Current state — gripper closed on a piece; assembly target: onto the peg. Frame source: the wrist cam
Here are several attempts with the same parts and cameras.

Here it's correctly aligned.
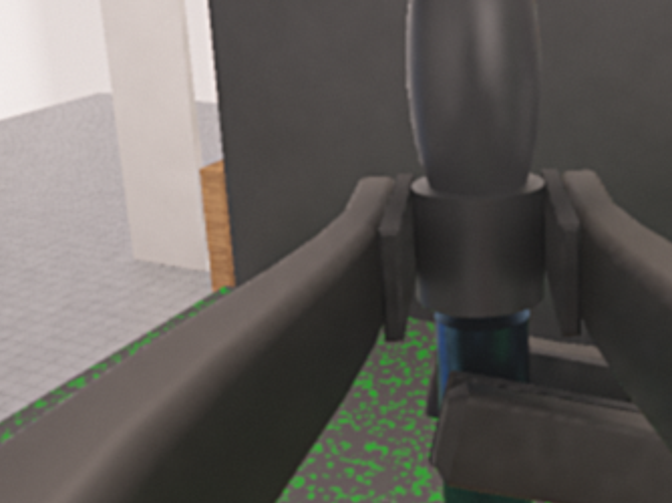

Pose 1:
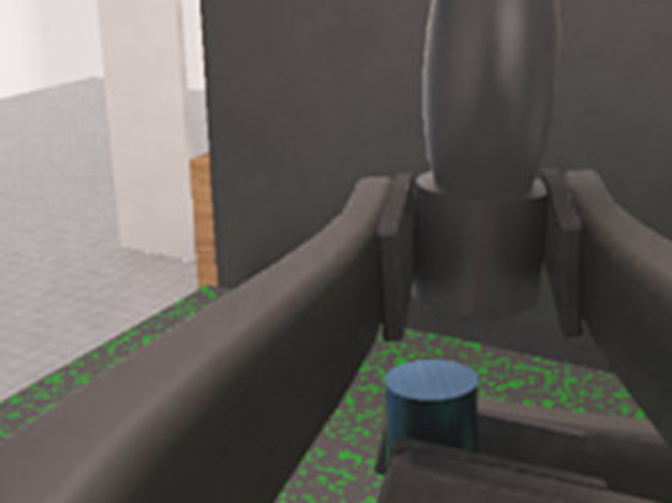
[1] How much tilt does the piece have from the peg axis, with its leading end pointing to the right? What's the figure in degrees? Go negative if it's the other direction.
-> -3
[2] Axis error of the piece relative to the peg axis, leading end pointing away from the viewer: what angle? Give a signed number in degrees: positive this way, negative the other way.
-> 0
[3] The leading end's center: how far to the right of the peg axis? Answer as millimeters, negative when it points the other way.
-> 5.8
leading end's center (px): (475, 295)
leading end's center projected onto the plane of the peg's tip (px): (474, 374)

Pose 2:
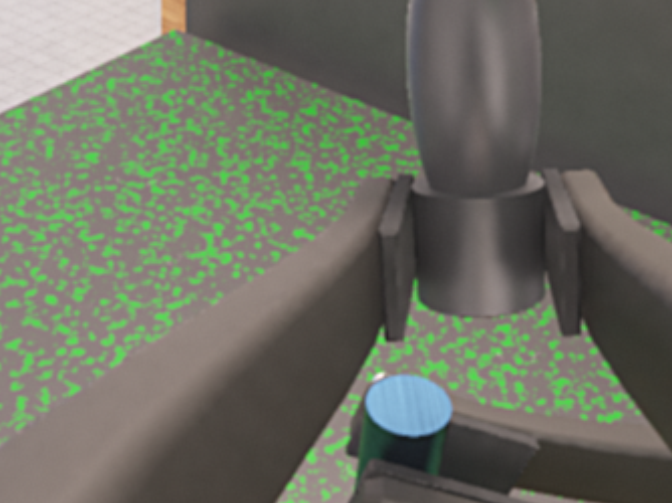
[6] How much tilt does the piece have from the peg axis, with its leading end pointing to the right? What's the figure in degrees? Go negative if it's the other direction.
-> 12
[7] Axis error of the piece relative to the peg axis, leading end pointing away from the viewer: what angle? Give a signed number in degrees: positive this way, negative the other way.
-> -15
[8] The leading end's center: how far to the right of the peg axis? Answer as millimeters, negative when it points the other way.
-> 7.1
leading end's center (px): (481, 295)
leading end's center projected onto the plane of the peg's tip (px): (455, 421)

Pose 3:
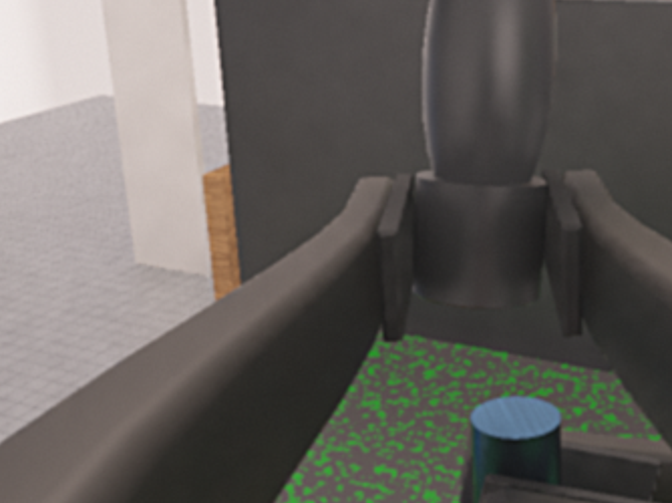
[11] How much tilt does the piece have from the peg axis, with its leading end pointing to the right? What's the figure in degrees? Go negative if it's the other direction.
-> -5
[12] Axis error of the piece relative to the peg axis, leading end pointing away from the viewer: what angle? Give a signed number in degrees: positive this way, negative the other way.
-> -6
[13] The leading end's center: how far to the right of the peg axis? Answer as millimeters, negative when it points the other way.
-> -4.9
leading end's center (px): (475, 293)
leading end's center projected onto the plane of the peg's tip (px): (480, 429)

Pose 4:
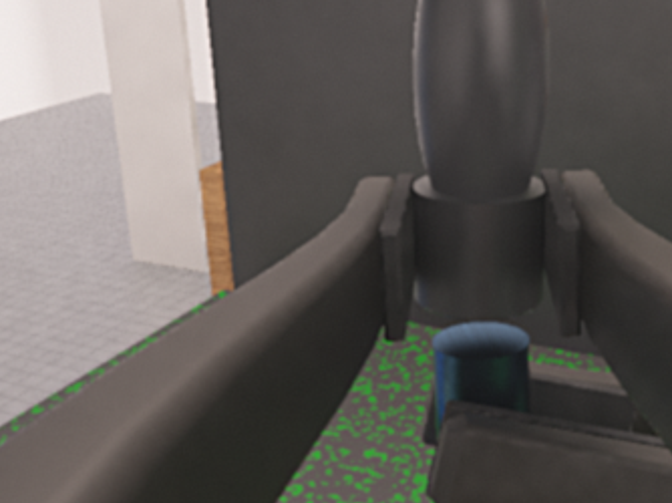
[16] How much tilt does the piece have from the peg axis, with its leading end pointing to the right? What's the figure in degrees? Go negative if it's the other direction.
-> -2
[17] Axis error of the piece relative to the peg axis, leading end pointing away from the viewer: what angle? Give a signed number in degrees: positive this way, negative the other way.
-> 2
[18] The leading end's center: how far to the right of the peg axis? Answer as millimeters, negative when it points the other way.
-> 0.0
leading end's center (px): (478, 296)
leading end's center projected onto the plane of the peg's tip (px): (479, 326)

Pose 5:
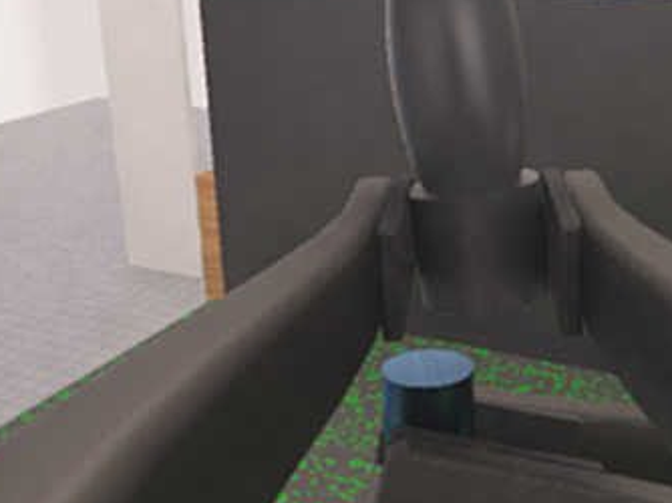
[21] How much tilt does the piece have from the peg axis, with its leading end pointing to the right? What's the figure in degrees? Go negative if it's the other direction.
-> 6
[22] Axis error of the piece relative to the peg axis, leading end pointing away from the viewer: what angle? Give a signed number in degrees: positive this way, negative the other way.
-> -1
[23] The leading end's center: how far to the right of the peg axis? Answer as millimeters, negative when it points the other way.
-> 8.2
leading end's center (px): (487, 294)
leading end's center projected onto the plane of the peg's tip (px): (488, 368)

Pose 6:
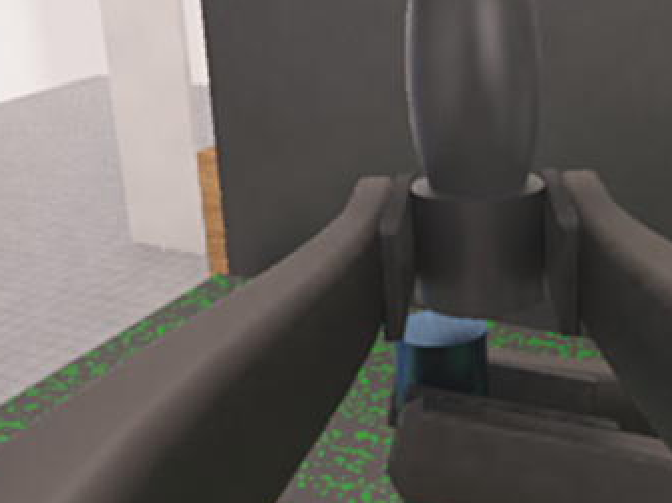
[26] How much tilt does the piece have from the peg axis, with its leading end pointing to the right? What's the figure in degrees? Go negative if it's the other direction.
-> 0
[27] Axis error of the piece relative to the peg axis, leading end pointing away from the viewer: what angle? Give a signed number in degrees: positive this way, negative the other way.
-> 0
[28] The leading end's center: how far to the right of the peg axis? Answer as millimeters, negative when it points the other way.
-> 5.6
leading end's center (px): (481, 295)
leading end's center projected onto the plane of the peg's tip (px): (482, 325)

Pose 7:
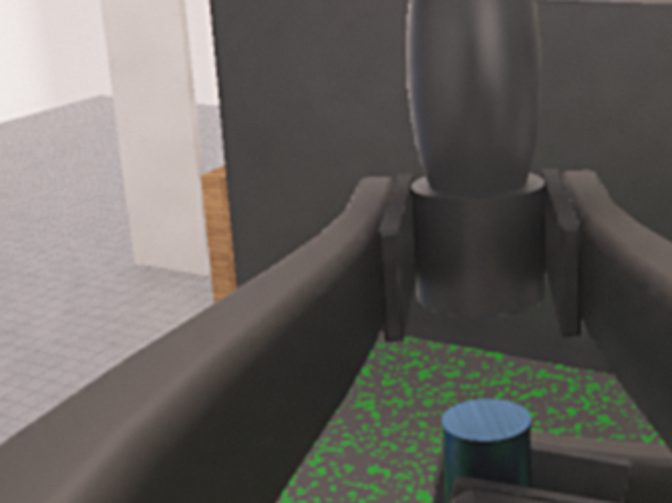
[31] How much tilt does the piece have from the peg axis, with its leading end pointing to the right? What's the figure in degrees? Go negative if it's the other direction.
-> 0
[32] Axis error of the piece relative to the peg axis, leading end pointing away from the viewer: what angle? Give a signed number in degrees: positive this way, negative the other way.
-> 0
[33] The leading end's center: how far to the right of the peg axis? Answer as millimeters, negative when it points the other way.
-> -0.1
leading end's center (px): (481, 295)
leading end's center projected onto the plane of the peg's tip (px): (485, 430)
